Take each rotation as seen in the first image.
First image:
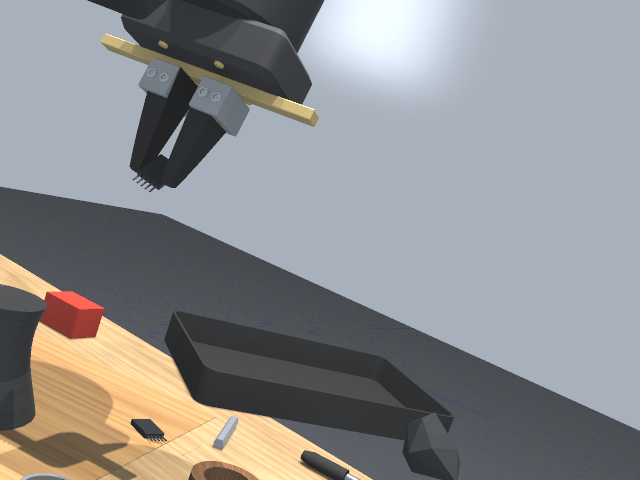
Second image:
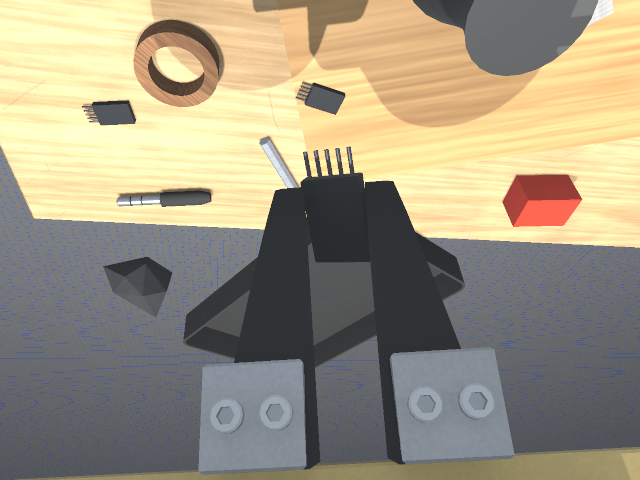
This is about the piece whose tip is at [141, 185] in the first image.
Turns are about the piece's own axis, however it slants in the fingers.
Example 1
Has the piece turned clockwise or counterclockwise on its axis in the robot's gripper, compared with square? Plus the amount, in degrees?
Clockwise, 20°
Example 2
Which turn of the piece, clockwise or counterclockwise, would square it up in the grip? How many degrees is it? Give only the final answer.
Counterclockwise, 20°
